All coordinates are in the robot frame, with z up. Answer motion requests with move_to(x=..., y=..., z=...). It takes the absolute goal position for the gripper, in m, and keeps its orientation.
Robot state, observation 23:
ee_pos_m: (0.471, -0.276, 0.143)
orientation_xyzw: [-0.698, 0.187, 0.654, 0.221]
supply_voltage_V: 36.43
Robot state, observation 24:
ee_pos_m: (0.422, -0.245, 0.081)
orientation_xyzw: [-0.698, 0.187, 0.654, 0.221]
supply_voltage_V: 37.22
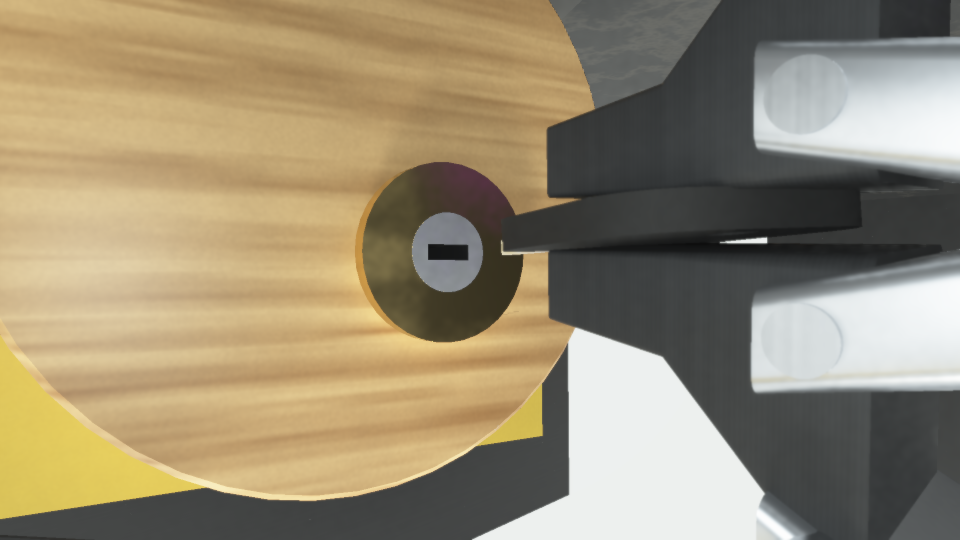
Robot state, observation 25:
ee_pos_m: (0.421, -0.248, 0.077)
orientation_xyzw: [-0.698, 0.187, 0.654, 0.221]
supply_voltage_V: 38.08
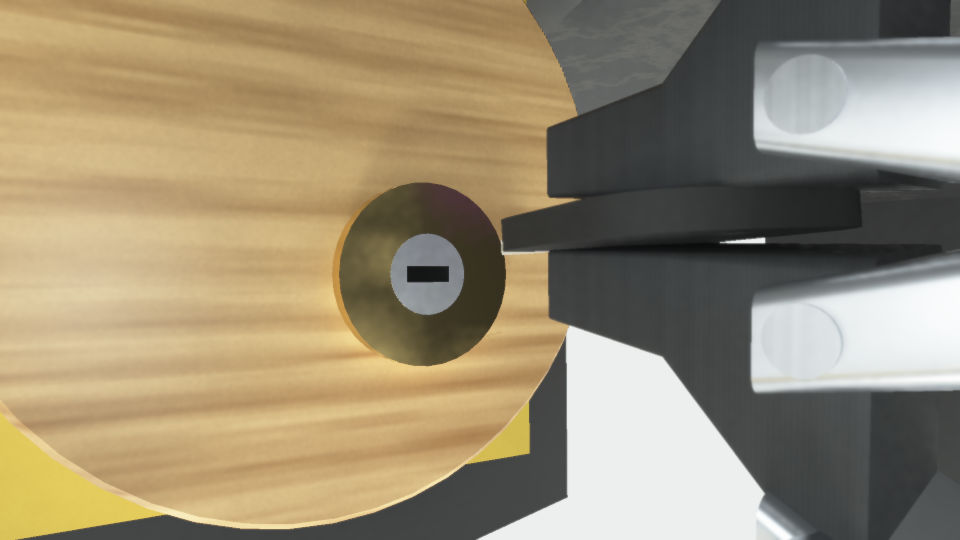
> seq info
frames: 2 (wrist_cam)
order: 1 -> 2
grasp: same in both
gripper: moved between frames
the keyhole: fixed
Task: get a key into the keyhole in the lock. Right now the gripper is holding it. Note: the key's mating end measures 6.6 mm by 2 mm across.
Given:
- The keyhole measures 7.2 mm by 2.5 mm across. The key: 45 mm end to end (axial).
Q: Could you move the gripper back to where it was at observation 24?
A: move_to(x=0.422, y=-0.245, z=0.081)
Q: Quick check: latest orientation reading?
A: [-0.698, 0.187, 0.654, 0.221]
